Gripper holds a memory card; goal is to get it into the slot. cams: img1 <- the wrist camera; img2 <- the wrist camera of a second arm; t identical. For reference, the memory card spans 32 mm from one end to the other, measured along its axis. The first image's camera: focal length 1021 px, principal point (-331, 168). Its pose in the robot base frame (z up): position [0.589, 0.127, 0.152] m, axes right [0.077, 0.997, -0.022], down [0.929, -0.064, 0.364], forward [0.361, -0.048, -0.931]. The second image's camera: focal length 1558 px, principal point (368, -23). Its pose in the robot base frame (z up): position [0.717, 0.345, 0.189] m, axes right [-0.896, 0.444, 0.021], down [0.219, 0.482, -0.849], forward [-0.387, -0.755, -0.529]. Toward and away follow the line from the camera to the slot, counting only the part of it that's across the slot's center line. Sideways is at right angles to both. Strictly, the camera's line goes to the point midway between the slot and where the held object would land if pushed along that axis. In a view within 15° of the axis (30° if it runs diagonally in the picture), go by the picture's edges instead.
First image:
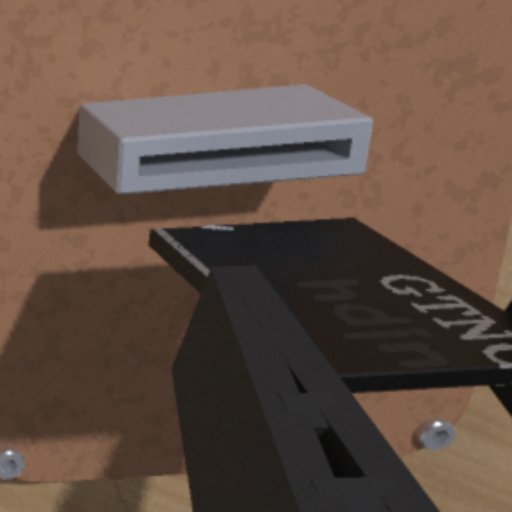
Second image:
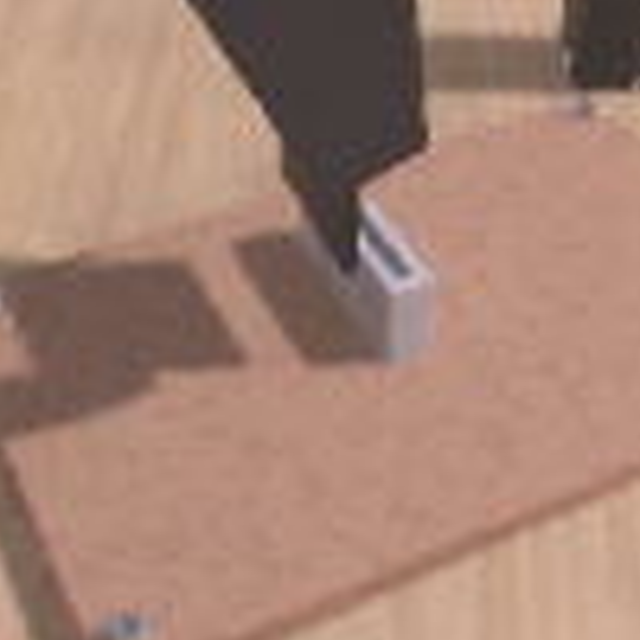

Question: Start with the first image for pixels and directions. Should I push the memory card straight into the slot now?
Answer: No. Turn the memory card 3 degrees anticlockwise, as seen from its tail end. Shift the memory card 6.2 mm toward the top of the picture and 4.8 mm toward the viewer. Then slide it straight in.

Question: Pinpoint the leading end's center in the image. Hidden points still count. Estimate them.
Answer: (249, 230)

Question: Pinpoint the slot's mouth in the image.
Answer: (244, 157)

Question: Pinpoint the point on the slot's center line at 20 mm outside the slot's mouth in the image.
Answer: (344, 227)

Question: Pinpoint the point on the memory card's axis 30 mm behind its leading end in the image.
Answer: (432, 367)

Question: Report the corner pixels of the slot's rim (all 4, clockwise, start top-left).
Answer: (139, 156), (352, 138), (349, 159), (138, 176)

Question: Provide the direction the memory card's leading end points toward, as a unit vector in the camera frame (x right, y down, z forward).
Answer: [-0.02, -0.36, 0.93]

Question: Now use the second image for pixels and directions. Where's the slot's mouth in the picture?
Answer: (364, 224)

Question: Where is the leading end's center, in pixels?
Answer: (315, 218)

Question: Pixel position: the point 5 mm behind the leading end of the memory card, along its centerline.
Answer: (316, 192)

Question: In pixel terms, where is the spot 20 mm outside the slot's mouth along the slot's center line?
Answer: (367, 115)

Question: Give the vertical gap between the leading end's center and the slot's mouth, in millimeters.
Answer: 3.8 mm

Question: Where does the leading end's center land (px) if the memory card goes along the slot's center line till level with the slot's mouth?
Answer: (315, 238)

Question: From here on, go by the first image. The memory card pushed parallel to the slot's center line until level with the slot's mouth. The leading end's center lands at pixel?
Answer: (233, 217)

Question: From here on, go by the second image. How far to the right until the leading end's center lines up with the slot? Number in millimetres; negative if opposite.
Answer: 7.1

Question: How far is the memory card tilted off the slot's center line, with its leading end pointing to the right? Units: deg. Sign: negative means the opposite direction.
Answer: -1
